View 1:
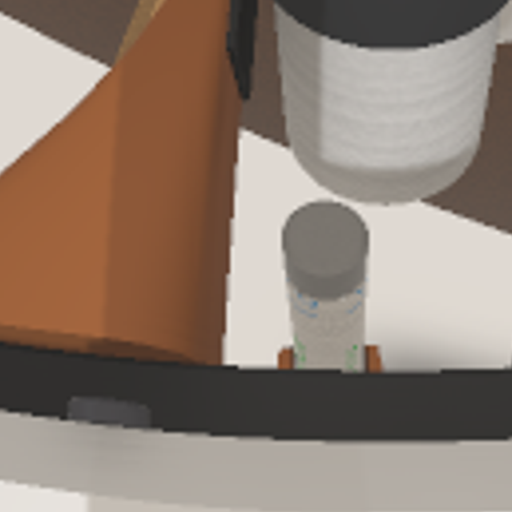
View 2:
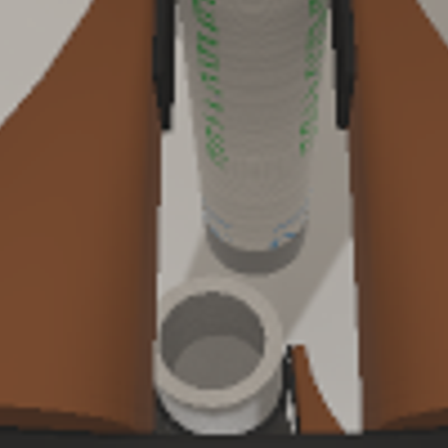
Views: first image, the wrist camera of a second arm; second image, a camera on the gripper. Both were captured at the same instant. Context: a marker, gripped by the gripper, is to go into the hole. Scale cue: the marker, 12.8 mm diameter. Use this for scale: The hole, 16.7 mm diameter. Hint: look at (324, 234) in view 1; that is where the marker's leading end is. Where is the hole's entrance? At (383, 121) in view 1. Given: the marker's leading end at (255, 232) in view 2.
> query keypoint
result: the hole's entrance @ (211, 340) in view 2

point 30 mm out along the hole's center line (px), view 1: (379, 236)
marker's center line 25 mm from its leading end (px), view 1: (327, 299)
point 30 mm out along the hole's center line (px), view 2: (200, 286)
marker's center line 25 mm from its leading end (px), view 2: (255, 157)
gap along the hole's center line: 3.9 cm
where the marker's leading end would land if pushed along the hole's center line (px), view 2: (259, 311)
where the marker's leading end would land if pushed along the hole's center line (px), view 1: (316, 88)

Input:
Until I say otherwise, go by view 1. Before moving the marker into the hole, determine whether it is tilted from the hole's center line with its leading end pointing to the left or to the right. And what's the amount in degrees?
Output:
1° right

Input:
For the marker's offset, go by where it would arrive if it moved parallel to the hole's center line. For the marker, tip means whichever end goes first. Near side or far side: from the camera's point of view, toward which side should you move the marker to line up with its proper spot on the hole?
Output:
Near side

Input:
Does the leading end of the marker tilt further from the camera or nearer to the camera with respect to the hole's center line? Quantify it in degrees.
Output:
0°

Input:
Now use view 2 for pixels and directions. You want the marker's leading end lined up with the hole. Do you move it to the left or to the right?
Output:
left

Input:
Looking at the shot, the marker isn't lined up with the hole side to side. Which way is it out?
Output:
Right
